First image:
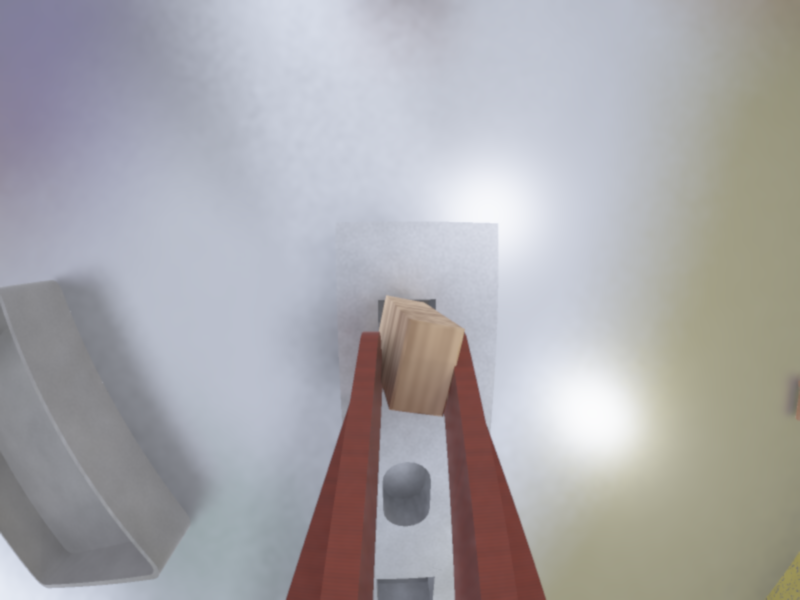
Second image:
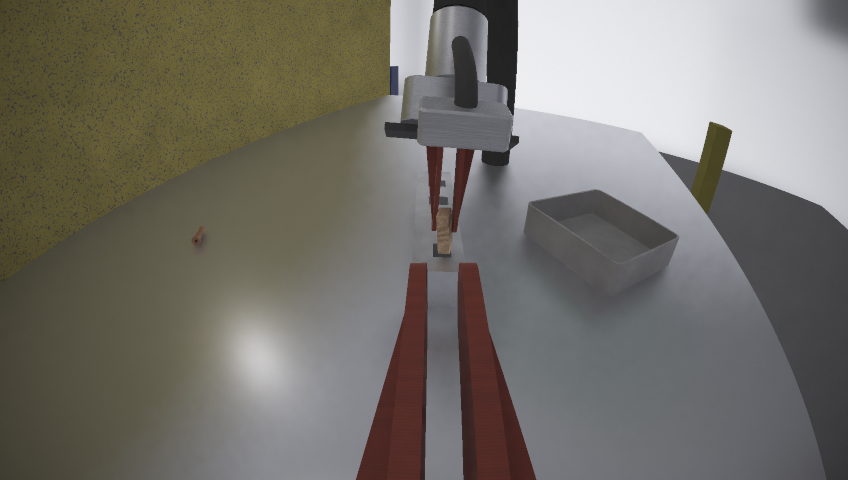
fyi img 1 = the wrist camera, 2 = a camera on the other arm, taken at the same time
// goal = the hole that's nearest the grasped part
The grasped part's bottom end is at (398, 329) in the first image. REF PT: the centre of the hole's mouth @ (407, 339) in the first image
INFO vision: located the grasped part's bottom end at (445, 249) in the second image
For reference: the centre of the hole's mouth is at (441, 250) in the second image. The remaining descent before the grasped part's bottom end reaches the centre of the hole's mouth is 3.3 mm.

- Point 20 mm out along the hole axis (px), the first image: (415, 362)
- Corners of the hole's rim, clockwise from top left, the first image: (377, 299), (436, 299), (435, 377), (379, 379)
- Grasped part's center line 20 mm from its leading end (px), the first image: (413, 351)
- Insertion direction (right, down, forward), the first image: [-0.04, -0.14, 0.99]
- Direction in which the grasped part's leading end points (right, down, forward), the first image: [-0.12, -0.14, 0.98]
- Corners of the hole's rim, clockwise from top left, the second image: (432, 243), (450, 243), (451, 257), (433, 257)
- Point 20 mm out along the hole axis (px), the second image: (443, 227)
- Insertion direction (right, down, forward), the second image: [-0.03, 0.86, 0.52]
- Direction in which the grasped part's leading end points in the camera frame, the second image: [0.06, 0.86, 0.51]
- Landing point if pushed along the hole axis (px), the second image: (445, 252)
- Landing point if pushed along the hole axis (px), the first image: (397, 326)

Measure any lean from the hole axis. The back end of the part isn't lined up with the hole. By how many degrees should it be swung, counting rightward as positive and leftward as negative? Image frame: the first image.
-5°

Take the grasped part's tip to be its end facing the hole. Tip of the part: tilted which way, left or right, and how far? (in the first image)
5° to the left

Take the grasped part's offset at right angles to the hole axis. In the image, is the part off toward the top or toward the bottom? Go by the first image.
Top

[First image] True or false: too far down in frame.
False

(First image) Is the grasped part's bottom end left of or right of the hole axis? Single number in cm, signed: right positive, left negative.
-0.2

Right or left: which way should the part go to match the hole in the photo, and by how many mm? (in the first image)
Right, 2 mm

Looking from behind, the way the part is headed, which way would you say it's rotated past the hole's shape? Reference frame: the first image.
Clockwise.

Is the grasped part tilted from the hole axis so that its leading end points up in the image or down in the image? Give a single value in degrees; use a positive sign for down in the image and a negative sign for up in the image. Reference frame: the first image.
0

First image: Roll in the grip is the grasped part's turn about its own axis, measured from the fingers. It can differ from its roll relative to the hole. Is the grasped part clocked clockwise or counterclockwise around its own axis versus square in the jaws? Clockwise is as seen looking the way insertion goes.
Clockwise

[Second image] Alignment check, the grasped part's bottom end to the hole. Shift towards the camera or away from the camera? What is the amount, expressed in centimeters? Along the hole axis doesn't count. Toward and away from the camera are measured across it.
0.3 cm away

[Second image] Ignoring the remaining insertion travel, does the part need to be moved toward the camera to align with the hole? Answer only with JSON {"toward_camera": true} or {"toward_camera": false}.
{"toward_camera": false}
